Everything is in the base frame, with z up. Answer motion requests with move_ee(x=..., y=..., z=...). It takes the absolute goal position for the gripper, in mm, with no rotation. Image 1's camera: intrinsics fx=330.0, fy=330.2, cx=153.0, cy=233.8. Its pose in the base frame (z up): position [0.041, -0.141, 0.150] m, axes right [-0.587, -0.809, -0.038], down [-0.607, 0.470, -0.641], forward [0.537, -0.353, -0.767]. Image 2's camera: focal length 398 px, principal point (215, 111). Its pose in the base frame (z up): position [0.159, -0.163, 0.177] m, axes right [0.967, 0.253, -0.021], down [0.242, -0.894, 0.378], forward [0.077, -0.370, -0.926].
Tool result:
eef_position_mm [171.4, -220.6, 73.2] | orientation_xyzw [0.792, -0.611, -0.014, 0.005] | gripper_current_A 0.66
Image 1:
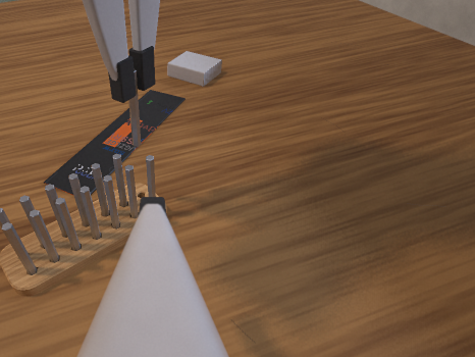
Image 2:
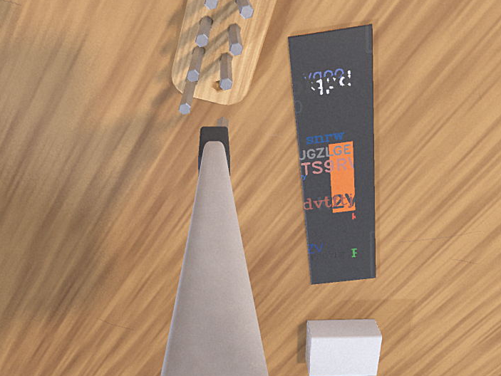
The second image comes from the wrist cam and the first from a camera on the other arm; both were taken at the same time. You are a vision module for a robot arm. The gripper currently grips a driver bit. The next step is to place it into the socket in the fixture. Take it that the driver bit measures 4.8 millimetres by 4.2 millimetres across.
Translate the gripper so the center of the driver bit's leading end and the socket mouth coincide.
move_ee(x=168.5, y=-218.8, z=38.7)
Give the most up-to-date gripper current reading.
0.66 A
